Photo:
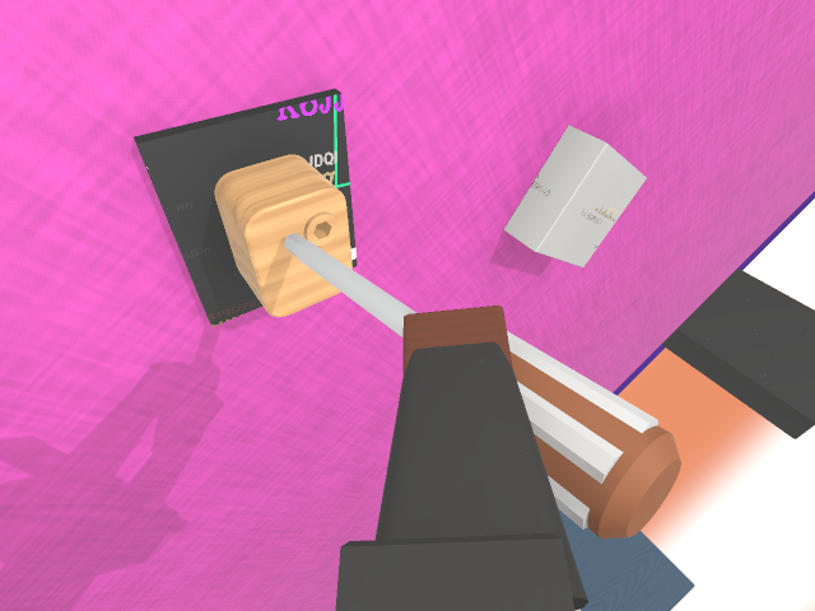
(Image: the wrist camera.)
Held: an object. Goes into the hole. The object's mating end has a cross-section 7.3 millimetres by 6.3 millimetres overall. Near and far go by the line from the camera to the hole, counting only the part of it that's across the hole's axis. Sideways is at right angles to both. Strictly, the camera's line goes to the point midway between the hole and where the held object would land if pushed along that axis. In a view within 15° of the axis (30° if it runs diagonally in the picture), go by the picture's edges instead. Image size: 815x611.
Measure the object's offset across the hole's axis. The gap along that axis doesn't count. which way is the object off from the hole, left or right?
left

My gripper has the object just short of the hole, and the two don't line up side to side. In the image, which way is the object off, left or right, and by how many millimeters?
Left, 10.8 mm

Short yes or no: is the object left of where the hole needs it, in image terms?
Yes

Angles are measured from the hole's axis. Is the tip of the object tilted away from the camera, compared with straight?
Yes

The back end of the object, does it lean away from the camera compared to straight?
No

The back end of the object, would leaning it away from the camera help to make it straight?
Yes

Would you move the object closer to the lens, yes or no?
No

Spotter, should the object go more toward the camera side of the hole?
No

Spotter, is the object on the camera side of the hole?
Yes

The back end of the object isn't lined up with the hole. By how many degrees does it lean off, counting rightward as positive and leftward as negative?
+8°

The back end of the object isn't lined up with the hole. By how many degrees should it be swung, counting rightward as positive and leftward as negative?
-8°

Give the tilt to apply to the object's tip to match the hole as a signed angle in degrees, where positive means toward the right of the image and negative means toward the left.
+8°
